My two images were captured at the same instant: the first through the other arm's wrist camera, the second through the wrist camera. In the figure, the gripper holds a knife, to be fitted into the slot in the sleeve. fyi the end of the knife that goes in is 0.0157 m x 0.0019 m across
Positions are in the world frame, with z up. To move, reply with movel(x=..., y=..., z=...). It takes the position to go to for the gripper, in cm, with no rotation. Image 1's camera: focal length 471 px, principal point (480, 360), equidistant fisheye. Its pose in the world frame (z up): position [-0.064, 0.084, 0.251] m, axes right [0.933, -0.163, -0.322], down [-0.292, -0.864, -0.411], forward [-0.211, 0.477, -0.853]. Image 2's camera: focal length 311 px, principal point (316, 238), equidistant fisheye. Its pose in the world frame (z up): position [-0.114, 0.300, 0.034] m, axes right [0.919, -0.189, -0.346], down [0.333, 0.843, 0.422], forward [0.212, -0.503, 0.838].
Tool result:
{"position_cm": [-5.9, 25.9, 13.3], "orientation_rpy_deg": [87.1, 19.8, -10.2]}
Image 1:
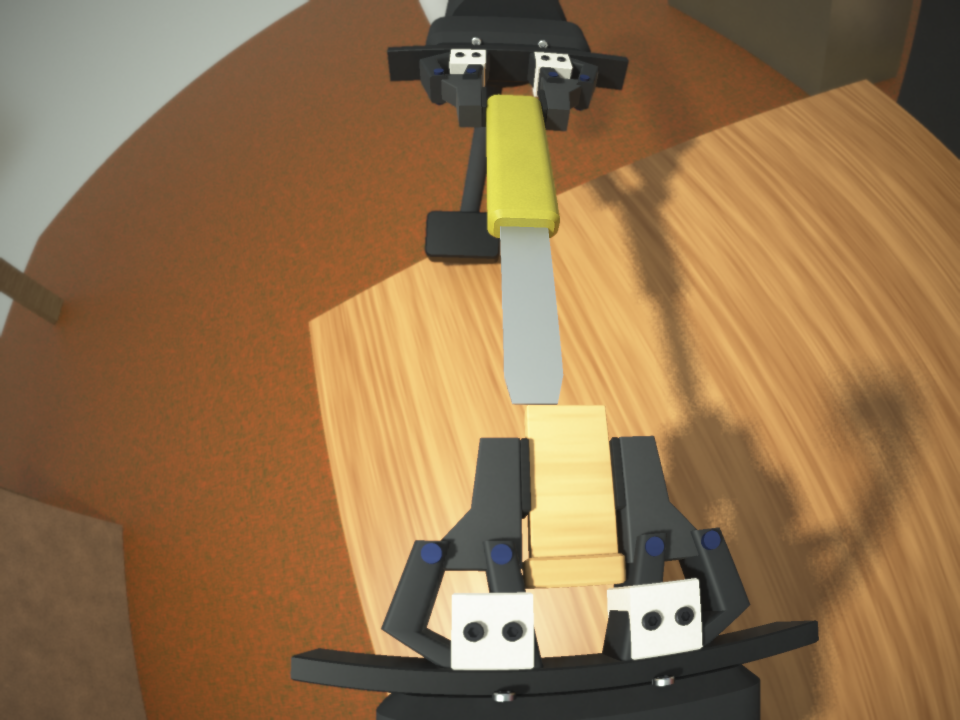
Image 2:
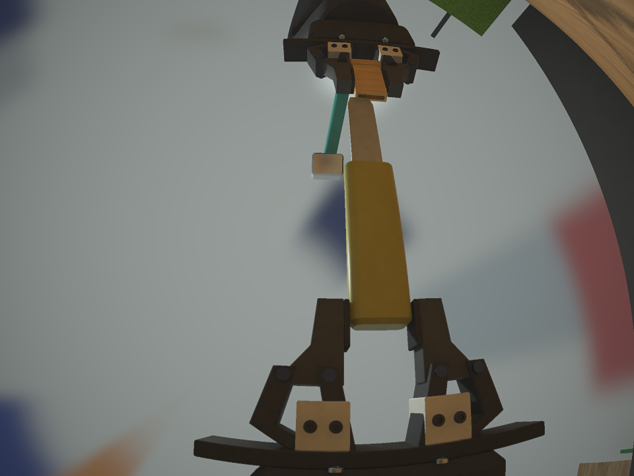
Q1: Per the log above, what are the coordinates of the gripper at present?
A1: [-5.9, 25.9, 13.3]
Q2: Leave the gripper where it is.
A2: movel(x=-5.9, y=25.9, z=13.3)
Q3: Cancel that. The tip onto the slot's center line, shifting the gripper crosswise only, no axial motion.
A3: movel(x=-5.2, y=25.8, z=13.0)
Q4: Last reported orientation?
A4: [87.1, 19.8, -10.2]
